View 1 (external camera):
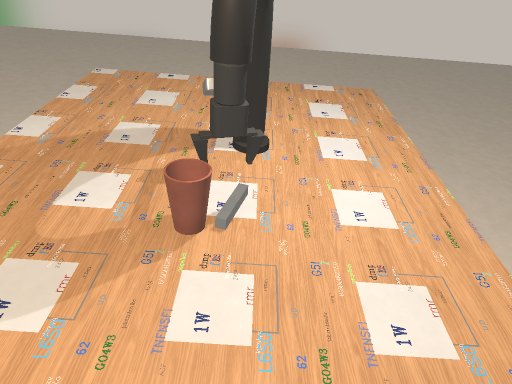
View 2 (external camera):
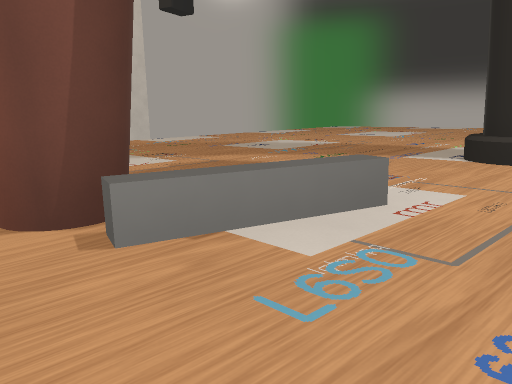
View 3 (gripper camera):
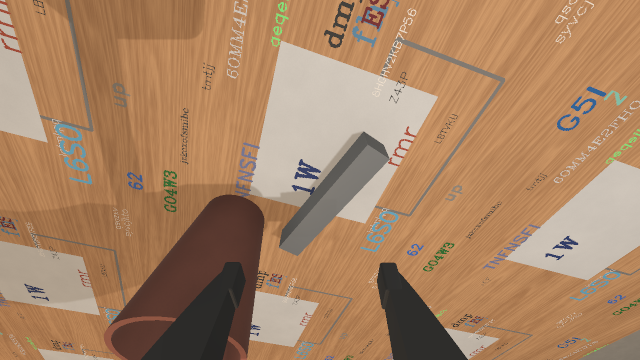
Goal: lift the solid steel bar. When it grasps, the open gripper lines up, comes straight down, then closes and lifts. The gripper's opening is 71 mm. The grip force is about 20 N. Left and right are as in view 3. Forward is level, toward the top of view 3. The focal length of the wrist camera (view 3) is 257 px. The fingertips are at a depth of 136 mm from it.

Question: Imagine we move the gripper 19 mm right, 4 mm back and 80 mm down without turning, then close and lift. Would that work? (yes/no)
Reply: yes

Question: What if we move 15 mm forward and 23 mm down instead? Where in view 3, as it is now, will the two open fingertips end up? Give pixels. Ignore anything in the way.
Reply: [250, 220] and [374, 220]

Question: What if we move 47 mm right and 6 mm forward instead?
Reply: [332, 265] and [471, 265]
